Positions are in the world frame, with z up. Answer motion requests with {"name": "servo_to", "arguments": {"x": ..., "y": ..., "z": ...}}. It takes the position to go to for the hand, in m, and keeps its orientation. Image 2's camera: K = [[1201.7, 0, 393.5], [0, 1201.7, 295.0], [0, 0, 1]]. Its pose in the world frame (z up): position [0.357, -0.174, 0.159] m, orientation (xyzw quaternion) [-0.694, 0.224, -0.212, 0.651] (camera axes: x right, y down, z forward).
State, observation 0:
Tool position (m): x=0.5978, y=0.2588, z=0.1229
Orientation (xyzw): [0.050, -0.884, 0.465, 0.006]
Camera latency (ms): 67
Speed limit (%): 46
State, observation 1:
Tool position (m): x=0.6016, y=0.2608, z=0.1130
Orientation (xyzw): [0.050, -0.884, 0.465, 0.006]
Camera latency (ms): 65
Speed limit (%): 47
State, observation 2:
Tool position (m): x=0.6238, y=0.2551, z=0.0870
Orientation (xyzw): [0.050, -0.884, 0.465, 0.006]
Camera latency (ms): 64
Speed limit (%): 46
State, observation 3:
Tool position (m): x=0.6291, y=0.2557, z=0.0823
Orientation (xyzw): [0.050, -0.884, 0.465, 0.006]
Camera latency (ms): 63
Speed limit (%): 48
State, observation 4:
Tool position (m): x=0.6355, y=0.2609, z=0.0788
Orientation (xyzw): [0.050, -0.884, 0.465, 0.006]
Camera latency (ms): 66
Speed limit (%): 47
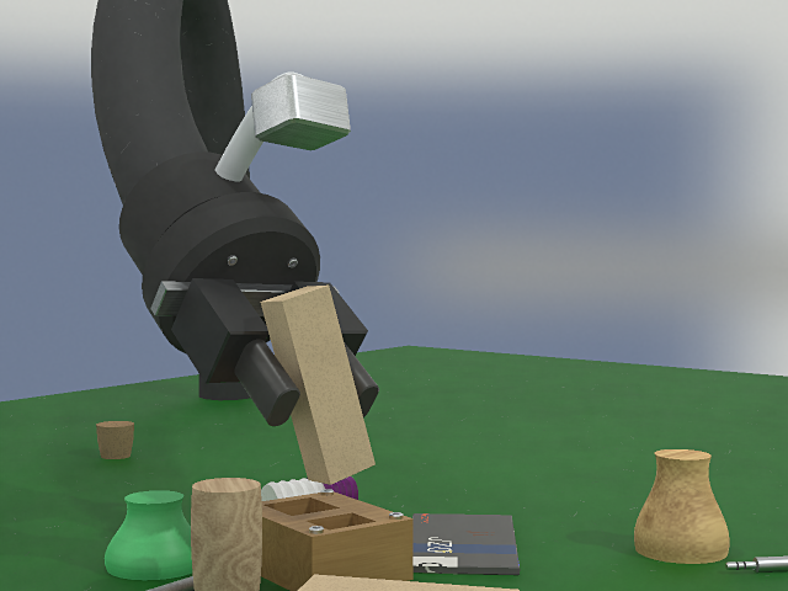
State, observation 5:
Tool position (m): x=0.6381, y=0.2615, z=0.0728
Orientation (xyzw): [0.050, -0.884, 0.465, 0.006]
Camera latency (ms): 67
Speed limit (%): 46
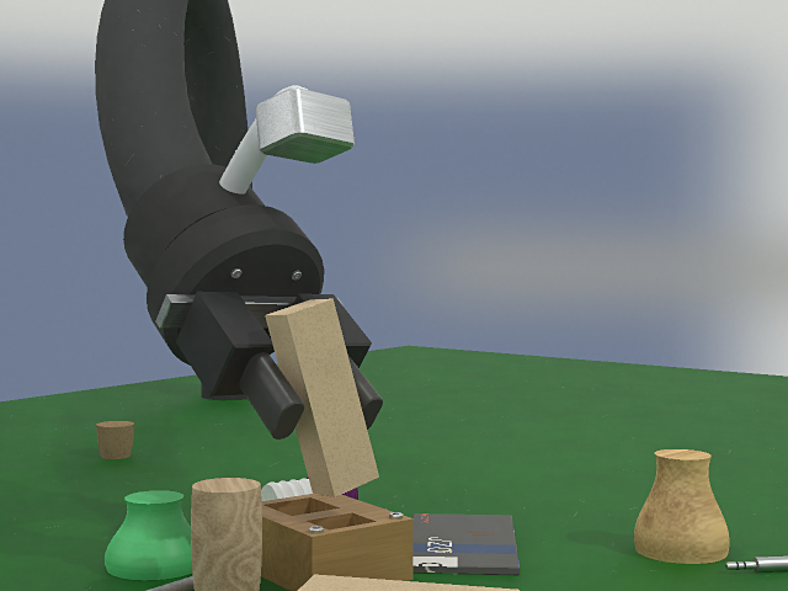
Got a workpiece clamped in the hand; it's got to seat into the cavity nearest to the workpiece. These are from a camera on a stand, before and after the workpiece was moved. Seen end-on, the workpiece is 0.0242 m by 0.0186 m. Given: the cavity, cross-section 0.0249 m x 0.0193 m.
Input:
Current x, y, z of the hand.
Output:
x=0.6381, y=0.2615, z=0.0728
